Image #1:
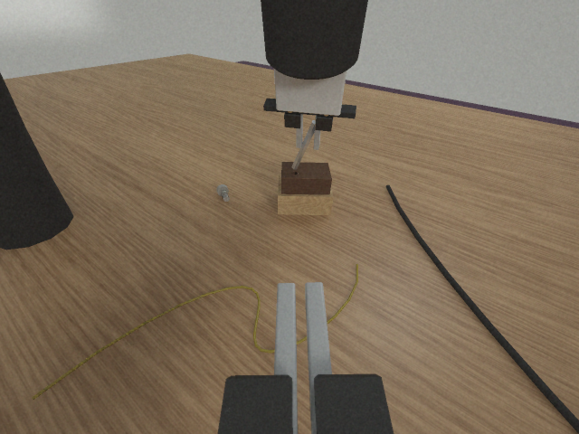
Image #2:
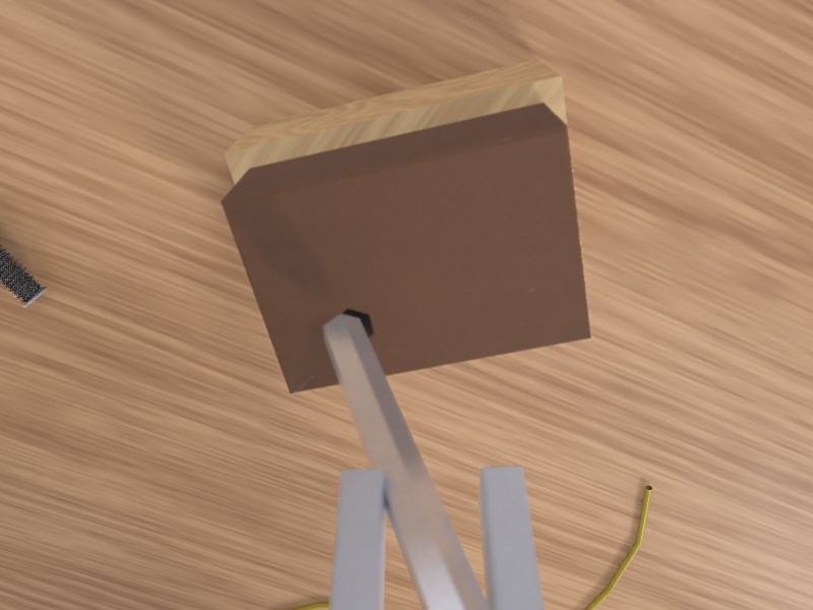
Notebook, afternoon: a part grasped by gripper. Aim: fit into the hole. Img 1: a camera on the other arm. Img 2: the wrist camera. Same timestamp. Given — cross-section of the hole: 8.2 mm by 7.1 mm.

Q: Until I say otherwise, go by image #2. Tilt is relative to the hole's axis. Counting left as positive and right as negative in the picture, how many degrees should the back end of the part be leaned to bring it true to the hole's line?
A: 21.1°

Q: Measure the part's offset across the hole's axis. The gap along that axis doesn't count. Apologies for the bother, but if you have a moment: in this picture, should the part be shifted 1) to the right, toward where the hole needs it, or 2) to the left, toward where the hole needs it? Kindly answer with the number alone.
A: 1

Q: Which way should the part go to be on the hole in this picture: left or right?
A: right

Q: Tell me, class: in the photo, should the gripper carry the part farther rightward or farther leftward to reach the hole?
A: It should carry it farther rightward.

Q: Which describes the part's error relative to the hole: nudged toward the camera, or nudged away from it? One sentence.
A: It's nudged toward the camera.

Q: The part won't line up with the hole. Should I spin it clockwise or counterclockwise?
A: Spin it 10.6° counterclockwise.

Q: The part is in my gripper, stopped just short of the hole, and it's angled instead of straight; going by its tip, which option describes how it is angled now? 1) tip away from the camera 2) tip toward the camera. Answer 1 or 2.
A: 2

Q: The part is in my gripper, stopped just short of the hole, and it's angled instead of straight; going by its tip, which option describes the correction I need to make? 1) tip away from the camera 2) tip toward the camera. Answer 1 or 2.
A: 1
